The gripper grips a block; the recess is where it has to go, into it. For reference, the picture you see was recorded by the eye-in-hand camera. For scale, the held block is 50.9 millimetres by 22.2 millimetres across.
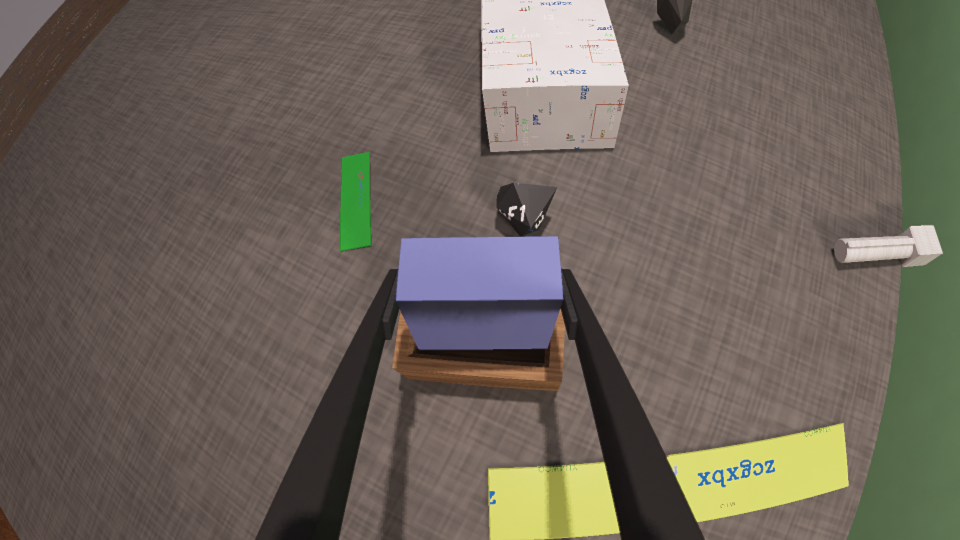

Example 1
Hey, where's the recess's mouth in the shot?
(480, 326)

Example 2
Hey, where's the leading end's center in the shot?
(482, 323)

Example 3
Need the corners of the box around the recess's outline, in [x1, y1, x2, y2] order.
[411, 292, 548, 362]

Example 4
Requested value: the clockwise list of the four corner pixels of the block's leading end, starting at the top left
(421, 298), (544, 297), (547, 348), (418, 349)

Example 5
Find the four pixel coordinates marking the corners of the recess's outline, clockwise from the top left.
(420, 292), (548, 300), (544, 362), (411, 352)

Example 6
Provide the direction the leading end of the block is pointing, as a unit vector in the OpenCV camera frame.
[0.03, 0.46, 0.89]

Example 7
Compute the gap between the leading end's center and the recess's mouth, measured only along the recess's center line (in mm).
8.5 mm

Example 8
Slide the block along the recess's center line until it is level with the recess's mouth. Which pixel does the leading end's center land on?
(484, 328)

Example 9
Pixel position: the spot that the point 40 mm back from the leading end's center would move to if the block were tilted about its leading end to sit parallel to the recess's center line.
(471, 289)

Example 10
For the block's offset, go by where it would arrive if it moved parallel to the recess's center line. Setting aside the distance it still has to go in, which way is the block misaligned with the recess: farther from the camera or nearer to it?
Nearer

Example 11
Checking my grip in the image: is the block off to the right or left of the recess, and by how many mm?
Right, 1.5 mm

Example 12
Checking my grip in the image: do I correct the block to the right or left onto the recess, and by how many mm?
Left, 1.5 mm

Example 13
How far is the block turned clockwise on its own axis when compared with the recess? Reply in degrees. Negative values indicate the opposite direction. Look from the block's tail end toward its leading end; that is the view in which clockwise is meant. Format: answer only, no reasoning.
-6

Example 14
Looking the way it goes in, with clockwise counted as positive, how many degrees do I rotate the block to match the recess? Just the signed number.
+6

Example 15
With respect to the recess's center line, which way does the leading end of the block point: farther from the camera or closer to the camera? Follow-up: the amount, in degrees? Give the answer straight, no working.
closer, 4 deg

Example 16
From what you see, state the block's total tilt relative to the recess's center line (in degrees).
7 deg
